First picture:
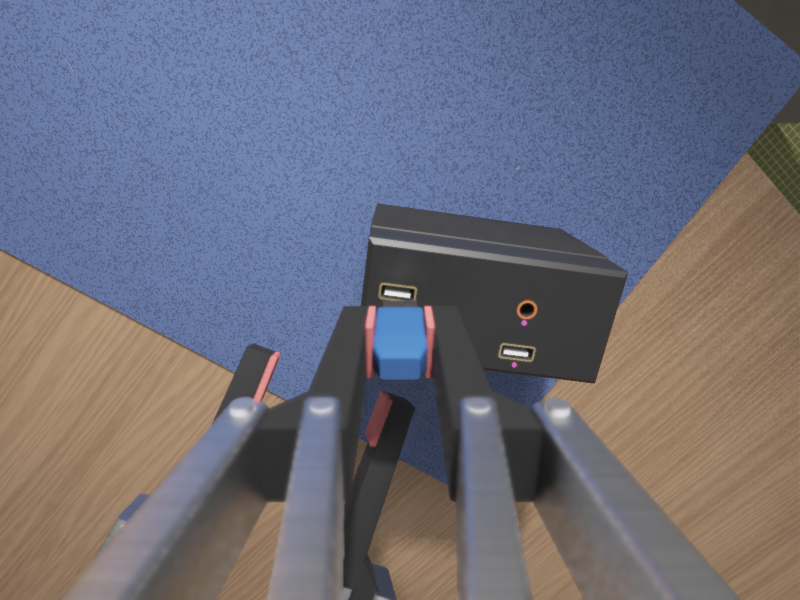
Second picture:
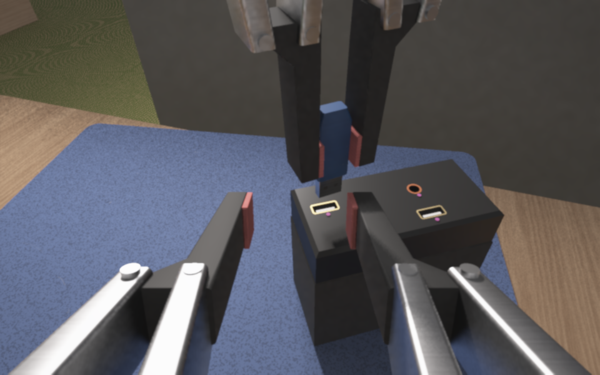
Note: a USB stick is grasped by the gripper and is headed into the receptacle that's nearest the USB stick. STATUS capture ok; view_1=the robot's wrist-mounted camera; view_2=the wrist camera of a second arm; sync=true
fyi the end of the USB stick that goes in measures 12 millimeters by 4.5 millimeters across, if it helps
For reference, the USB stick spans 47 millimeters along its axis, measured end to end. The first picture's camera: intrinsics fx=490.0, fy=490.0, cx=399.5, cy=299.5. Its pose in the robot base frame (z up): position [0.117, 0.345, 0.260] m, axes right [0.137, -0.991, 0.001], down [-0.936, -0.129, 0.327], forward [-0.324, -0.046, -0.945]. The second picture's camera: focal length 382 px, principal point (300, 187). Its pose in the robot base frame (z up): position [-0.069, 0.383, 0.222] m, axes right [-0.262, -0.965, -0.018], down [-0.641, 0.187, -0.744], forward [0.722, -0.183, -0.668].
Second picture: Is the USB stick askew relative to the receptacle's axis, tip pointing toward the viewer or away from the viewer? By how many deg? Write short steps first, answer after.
Tip at (328, 192)
30 mm back along its center line: (330, 141)
If it were straight, that would be at (330, 140)
The difference has a component of 0.6 px toward the viewer
At about 1.34 px/mm, that's 0.6 / 1.34 = 0.4 mm
Its tail end leans asin(0.4 / 30) = 1° that way, so its tip points away from the viewer
So: 1° away

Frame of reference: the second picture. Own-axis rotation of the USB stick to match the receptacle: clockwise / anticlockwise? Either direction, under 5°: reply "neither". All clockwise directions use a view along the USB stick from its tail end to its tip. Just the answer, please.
Clockwise

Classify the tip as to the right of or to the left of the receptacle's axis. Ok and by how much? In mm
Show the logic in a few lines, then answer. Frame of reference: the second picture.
Tip at (328, 192), receptacle at (324, 207)
Gap along the axis ≈ 11.1 mm
Pushed straight in, it lands at (327, 208)
Its miss has a component of 2.7 px to the right
Scale that way ≈ 1.99 px/mm
Offset = 2.7 / 1.99 = 1.4 mm
So: 1.4 mm right

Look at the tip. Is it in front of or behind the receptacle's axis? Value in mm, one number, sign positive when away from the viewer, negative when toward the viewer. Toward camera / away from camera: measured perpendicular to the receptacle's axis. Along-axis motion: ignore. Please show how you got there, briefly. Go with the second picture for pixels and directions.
The second picture: tip at (328, 192), receptacle at (324, 207)
The first picture: tip at (400, 306), receptacle at (397, 293)
Let g be the gap along the axis, d the offset away from the second picture's camera, and s the offset to the right in the second picture
s ≈ 1.3 mm
In the second picture it looks 7.4 mm out along the axis: 0.71 g + 0.7 d = 7.4
In the first picture it looks 4.6 mm out along the axis: 0.31 g - 0.85 d + 0.43 s = 4.6
Solving: g = 11.1 mm, d = -0.7 mm
So: -0.7

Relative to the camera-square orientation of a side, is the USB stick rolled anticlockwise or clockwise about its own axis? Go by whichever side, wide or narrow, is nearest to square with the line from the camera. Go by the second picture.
Anticlockwise

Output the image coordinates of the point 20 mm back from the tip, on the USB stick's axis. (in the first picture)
(400, 328)

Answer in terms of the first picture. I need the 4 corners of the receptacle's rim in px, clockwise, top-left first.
(381, 284), (415, 288), (413, 301), (380, 297)

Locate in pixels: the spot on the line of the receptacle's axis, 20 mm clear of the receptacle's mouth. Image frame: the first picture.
(397, 311)

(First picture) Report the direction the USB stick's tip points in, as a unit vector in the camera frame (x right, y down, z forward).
[0.00, -0.34, 0.94]

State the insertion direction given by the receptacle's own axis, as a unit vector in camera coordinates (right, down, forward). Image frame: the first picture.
[0.00, -0.33, 0.95]

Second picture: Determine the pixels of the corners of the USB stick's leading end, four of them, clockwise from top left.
(314, 192), (337, 185), (341, 191), (318, 198)

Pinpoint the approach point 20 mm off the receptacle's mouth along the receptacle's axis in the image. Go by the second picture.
(326, 177)

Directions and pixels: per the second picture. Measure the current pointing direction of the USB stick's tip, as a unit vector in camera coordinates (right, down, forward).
[0.01, 0.73, 0.68]

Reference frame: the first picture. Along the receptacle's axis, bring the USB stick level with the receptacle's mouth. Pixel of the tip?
(400, 296)
